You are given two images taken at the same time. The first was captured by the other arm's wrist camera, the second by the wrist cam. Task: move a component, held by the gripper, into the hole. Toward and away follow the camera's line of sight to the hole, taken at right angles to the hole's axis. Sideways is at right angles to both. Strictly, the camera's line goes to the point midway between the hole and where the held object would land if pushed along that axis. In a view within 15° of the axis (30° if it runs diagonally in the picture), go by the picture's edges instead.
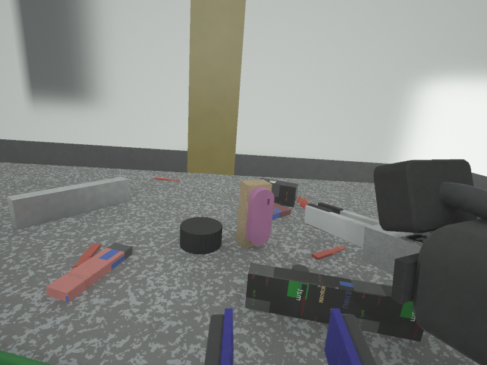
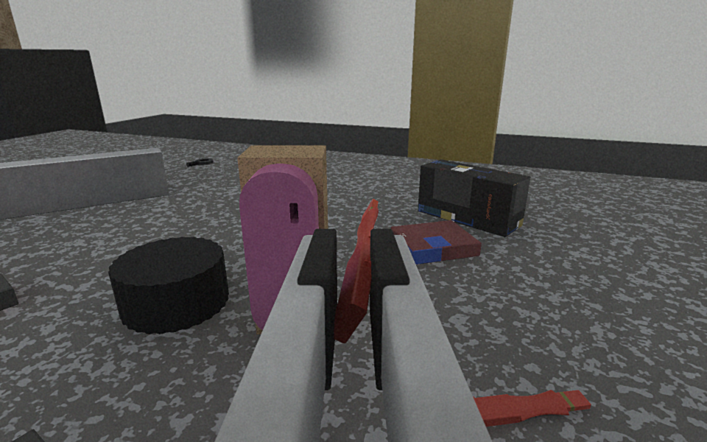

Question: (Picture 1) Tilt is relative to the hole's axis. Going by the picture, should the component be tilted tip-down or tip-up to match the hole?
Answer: tip-down
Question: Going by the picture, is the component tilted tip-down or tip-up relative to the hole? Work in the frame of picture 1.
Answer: tip-up
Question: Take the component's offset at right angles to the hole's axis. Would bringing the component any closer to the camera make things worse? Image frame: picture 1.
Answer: No
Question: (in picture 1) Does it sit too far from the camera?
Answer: Yes.
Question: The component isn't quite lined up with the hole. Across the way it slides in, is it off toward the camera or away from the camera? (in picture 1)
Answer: away
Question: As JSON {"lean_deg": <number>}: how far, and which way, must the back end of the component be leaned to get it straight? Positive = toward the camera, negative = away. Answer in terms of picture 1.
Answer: {"lean_deg": -4}
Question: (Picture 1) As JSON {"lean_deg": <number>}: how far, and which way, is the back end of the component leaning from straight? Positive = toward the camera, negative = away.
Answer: {"lean_deg": 4}
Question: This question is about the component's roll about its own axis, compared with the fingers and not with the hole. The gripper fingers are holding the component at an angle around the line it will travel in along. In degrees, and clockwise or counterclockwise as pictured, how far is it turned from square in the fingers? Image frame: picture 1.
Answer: 27 degrees, clockwise
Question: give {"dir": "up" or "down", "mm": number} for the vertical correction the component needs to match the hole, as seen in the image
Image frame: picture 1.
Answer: {"dir": "down", "mm": 20.6}
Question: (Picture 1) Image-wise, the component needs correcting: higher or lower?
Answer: Lower
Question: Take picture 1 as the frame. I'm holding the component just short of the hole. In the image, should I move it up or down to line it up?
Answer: down
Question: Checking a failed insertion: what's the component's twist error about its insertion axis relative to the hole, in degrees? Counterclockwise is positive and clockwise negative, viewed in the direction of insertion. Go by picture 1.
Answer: -28°
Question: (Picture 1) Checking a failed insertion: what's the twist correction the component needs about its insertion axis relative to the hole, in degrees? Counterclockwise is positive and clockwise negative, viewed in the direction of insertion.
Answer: 28°
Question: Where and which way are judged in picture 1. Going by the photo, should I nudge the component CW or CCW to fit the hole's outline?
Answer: Nudge it 28° CCW.
